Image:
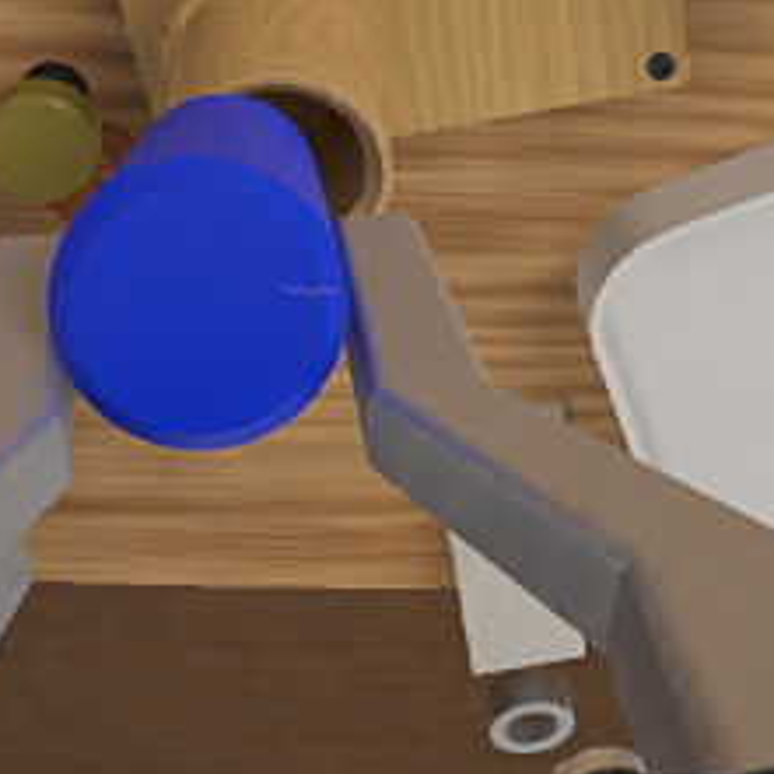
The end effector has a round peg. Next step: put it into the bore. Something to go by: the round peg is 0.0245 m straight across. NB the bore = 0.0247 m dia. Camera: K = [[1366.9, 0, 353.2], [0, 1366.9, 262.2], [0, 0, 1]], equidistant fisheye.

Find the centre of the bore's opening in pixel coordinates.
(276, 179)
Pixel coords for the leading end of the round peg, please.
(223, 186)
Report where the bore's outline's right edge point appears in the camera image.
(367, 180)
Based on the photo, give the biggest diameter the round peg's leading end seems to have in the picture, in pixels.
156 px
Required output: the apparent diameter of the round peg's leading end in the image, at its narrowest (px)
154 px
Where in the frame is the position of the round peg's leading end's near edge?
(224, 107)
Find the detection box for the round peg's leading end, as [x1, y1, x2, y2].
[145, 108, 301, 262]
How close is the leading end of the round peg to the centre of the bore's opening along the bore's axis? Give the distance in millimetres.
5 mm
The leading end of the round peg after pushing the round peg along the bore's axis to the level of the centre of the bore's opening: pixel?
(224, 164)
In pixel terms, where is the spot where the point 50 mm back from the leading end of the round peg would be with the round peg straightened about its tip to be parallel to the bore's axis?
(212, 444)
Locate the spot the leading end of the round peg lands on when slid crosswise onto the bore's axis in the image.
(276, 200)
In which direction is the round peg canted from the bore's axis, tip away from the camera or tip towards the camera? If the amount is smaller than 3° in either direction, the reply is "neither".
away
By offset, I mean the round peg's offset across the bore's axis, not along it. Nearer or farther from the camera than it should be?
nearer
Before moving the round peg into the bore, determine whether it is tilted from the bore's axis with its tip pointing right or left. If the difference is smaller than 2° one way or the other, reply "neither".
neither
